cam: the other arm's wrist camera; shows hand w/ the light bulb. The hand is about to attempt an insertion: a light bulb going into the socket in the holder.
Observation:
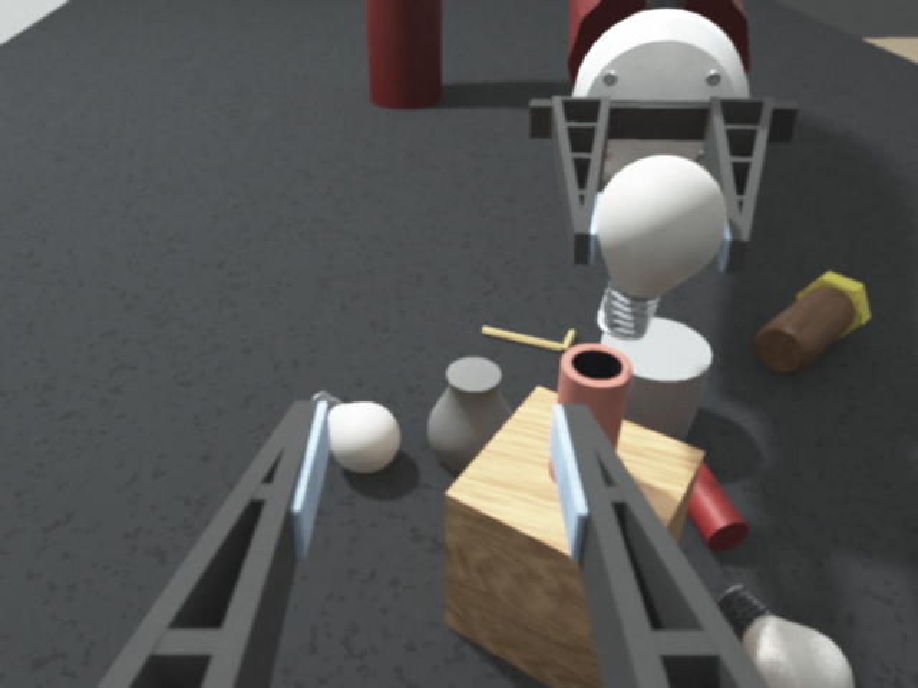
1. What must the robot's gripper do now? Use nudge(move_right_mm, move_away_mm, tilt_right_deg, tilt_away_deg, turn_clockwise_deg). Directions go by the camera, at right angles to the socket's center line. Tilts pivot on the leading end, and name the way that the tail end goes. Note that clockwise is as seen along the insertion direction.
nudge(-4.8, -1.6, -8, -2, 0)
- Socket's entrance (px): (596, 364)
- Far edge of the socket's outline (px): (599, 349)
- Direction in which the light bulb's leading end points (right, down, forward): [-0.16, 0.79, 0.59]
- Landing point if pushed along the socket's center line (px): (614, 364)
